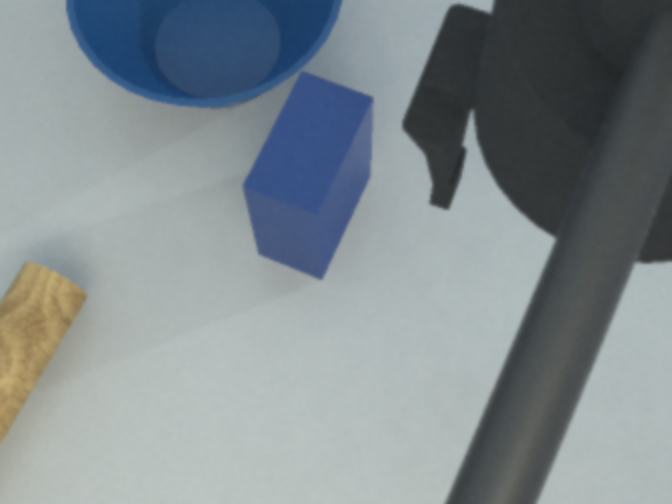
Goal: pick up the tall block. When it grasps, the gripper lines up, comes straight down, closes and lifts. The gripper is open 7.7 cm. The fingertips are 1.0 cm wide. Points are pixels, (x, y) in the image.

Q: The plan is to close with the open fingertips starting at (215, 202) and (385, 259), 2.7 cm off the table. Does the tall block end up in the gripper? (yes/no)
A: yes
